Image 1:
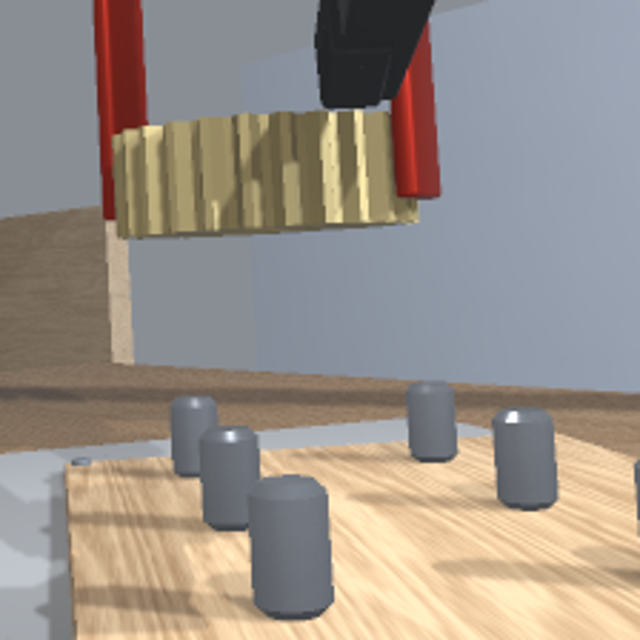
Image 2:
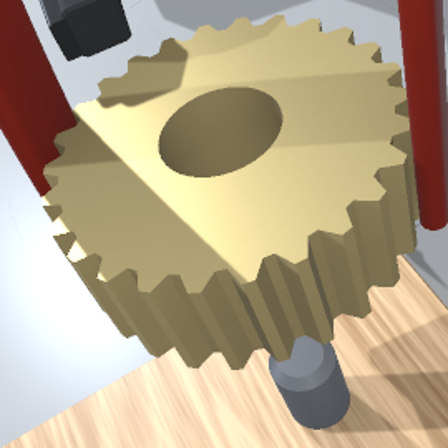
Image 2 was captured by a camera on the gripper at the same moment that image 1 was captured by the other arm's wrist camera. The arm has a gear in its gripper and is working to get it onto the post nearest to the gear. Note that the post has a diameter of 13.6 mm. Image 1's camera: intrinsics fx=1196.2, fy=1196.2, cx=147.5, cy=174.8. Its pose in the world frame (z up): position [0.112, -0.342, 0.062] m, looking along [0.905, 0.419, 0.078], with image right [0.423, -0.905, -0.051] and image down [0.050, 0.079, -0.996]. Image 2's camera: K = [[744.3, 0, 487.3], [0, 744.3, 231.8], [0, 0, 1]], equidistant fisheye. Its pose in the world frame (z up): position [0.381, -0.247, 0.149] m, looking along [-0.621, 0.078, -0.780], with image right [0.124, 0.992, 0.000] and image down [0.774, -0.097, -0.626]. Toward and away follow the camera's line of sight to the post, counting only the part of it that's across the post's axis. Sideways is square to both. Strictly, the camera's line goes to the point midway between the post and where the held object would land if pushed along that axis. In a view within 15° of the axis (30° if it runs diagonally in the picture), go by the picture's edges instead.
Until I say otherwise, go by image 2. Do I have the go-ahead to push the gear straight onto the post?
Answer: Yes. It's lined up and straight, so push it straight on.
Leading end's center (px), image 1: (266, 230)
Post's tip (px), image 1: (286, 479)
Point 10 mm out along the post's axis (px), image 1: (282, 420)
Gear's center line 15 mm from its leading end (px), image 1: (261, 144)
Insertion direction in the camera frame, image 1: [0.05, 1.00, -0.08]
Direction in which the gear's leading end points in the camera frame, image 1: [0.05, 1.00, -0.08]
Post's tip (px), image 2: (299, 355)
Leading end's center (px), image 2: (249, 214)
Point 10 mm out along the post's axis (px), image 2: (288, 328)
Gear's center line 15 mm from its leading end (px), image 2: (223, 142)
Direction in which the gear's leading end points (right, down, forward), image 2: [0.00, 0.63, 0.78]
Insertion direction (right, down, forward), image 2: [0.00, 0.63, 0.78]
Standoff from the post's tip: 42.3 mm
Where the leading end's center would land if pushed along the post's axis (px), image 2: (305, 356)
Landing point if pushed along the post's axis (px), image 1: (280, 479)
